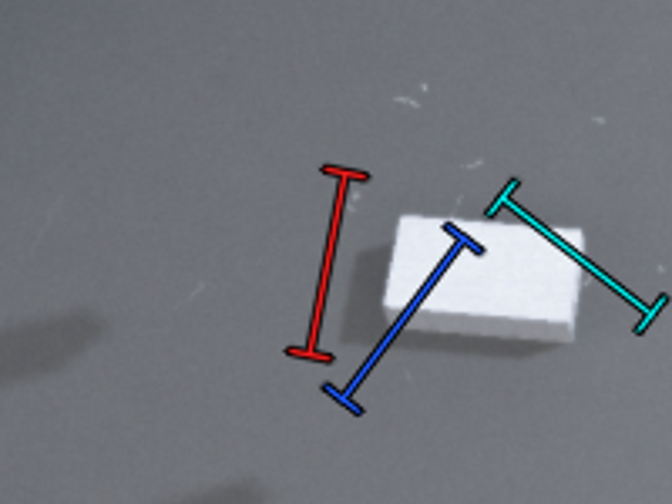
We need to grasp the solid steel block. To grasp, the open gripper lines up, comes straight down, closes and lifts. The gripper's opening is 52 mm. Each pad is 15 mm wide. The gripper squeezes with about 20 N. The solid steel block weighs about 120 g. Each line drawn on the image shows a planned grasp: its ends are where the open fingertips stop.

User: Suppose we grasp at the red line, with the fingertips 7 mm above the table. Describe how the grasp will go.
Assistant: The fingers miss it, and close on air.
